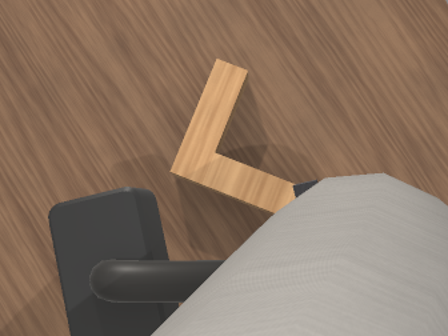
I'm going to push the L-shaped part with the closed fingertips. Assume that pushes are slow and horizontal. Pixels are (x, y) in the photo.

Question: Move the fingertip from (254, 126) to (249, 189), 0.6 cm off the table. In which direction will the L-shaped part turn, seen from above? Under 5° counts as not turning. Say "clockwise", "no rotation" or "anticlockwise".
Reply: clockwise
